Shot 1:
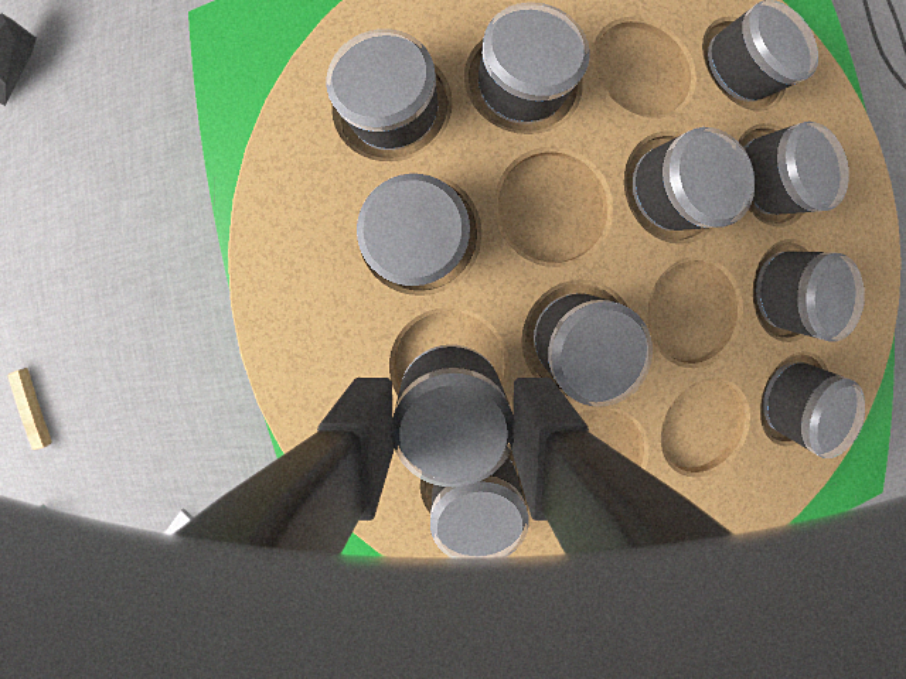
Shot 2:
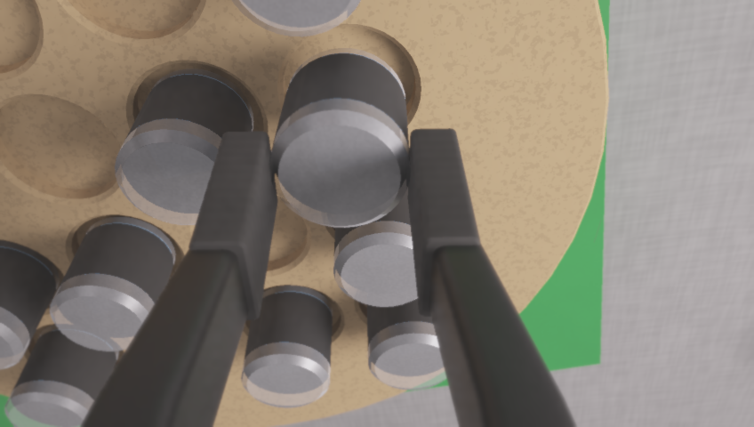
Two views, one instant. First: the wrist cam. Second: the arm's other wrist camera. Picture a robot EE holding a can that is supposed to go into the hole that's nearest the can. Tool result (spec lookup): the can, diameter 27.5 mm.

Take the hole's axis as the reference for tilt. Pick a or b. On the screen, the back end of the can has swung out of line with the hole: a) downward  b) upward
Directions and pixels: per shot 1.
a

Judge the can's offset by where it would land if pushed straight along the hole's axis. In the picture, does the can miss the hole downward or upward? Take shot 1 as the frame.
It misses downward in the picture.

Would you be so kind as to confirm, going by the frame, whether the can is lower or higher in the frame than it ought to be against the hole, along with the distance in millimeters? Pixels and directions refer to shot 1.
Lower, 4.1 mm
